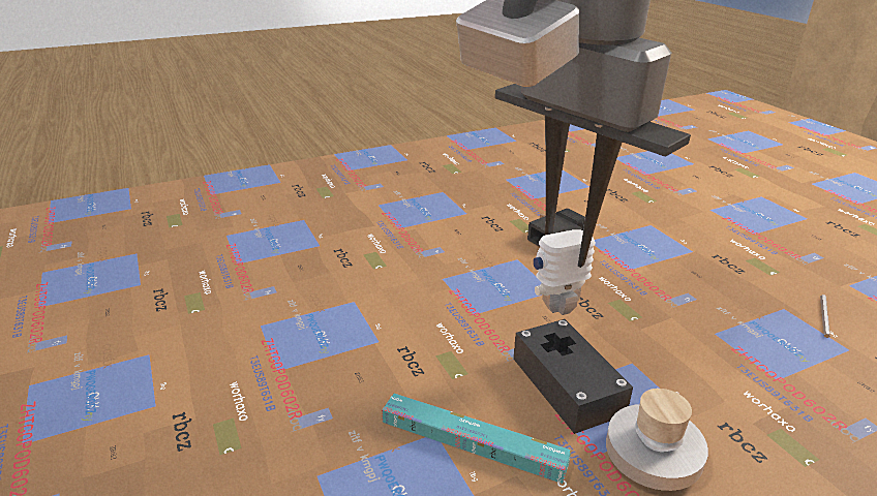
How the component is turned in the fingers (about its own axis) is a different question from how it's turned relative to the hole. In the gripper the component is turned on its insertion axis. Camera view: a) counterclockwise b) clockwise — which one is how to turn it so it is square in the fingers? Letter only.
a
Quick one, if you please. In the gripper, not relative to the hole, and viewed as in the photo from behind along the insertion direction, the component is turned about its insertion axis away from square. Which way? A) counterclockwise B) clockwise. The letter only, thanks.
B
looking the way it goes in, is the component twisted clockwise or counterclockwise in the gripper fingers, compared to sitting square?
clockwise
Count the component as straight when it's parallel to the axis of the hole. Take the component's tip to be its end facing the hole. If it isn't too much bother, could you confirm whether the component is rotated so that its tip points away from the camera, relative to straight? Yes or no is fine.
No
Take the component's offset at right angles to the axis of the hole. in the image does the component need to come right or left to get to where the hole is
right
